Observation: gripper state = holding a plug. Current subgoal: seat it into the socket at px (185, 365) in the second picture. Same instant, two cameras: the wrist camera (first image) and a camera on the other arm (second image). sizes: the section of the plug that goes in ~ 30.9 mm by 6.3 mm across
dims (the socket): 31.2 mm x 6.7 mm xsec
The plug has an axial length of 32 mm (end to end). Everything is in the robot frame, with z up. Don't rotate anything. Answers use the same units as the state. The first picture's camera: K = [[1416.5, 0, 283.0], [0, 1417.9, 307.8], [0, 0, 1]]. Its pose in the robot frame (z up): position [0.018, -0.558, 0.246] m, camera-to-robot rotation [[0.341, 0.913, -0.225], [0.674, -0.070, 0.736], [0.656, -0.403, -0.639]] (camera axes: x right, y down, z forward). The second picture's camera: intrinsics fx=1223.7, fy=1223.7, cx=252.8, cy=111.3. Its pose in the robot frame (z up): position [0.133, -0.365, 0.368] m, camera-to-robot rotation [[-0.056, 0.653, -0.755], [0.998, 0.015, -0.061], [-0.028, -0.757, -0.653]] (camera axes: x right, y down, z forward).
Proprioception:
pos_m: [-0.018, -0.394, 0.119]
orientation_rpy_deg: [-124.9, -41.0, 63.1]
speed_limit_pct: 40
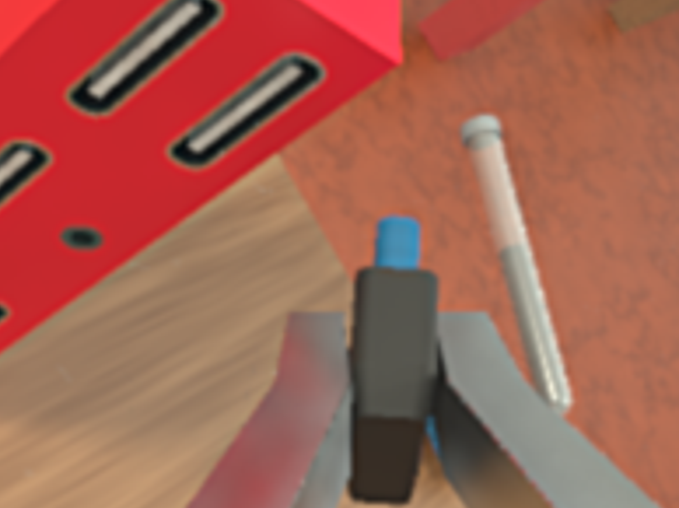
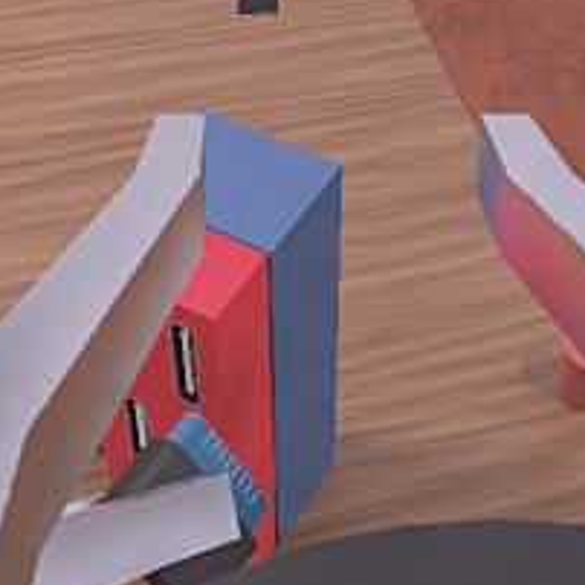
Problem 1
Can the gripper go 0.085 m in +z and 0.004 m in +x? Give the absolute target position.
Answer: [-0.014, -0.394, 0.204]
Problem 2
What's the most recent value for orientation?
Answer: [-124.9, -41.0, 63.1]
